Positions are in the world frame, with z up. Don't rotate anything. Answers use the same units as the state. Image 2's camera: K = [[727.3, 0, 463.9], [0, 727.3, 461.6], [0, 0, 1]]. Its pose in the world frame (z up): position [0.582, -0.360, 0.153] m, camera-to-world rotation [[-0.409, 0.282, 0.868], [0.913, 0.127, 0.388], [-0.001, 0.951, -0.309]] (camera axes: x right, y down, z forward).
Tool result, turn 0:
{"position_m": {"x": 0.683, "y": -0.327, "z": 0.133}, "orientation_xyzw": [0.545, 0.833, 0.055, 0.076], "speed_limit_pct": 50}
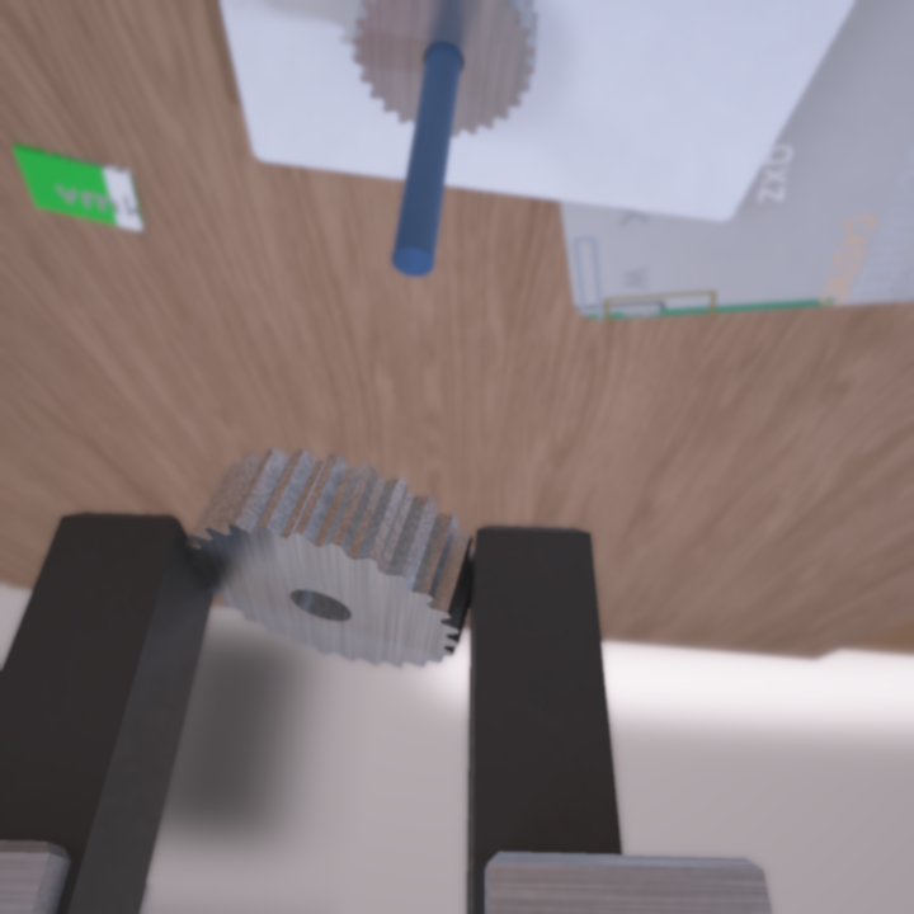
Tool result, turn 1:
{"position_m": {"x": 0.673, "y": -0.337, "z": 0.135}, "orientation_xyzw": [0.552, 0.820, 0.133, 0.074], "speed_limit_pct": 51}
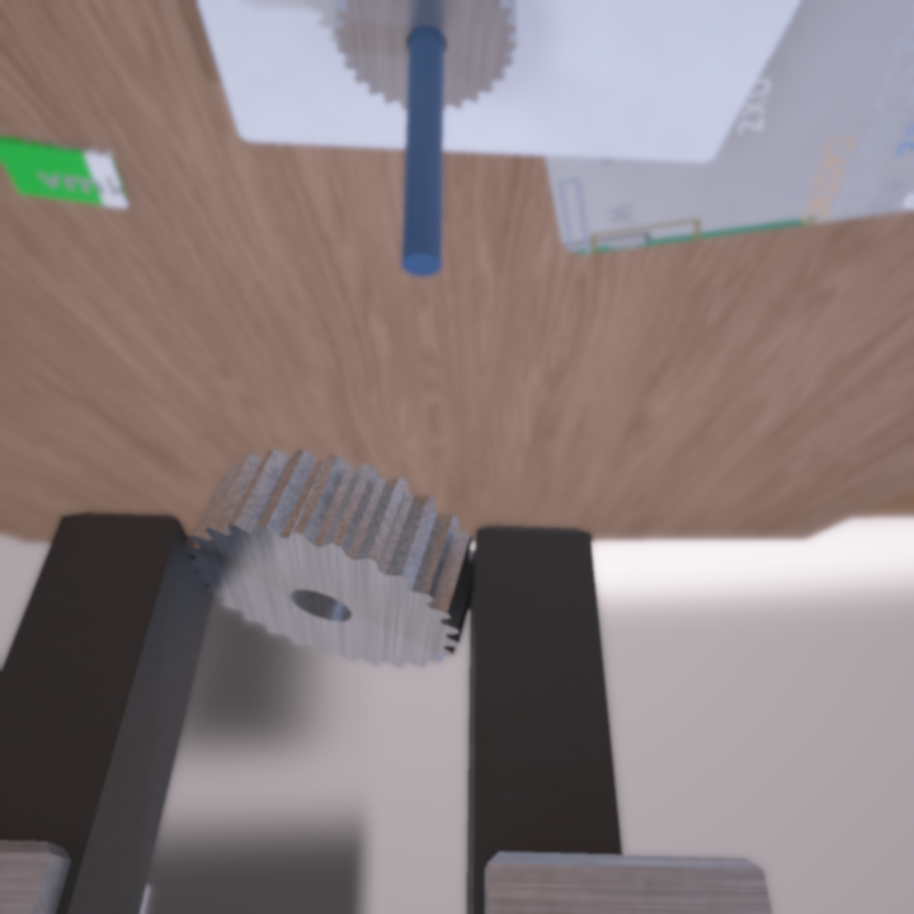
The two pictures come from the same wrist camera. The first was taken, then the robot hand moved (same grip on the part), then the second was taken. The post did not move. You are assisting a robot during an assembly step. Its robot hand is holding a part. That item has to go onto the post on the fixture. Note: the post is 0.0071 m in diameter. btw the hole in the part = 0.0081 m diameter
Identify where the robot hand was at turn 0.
{"x": 0.683, "y": -0.327, "z": 0.133}

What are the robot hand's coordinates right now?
{"x": 0.673, "y": -0.337, "z": 0.135}

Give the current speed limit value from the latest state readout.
51%

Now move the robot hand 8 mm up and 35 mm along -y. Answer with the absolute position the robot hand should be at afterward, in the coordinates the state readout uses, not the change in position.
{"x": 0.673, "y": -0.372, "z": 0.143}
